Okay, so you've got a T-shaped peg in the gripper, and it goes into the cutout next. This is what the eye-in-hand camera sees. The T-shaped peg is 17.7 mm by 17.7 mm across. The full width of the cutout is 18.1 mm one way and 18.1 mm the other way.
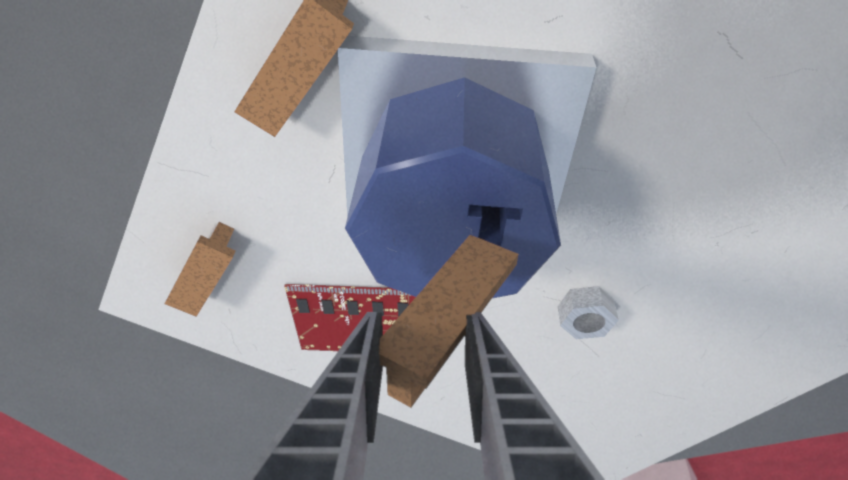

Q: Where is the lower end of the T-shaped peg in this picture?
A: (491, 263)
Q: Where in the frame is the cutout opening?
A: (492, 227)
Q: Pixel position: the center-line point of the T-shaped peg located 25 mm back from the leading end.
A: (454, 310)
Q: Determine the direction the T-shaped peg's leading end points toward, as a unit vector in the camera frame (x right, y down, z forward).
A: [0.53, -0.56, 0.64]
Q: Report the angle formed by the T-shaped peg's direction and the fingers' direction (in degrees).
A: 38
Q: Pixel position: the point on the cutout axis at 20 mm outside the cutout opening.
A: (494, 268)
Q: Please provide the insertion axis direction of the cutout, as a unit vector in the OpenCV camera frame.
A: [0.06, -0.68, 0.73]
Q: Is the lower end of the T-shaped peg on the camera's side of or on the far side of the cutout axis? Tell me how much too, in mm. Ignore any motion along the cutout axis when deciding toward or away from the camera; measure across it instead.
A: 5.4 mm to the far side
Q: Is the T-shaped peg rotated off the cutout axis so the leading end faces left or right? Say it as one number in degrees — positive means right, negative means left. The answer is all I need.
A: 28
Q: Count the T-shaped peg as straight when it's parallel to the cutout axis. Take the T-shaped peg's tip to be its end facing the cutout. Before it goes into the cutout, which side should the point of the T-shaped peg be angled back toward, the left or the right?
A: It should be angled back toward the left.
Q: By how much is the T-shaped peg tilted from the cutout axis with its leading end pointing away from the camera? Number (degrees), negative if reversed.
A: 5
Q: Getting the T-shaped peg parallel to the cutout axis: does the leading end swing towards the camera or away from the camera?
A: Towards
